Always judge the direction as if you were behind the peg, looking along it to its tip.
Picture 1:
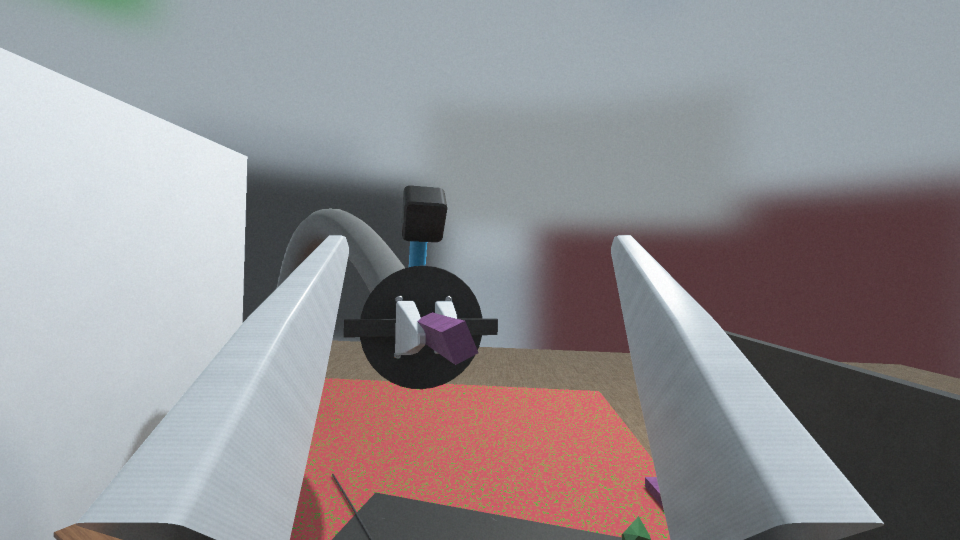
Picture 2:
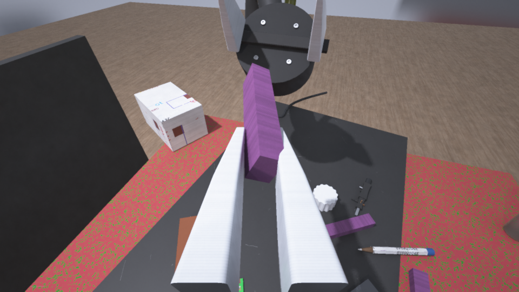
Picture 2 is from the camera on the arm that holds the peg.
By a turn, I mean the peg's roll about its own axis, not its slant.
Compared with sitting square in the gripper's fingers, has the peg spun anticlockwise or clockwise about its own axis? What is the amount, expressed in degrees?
24° clockwise
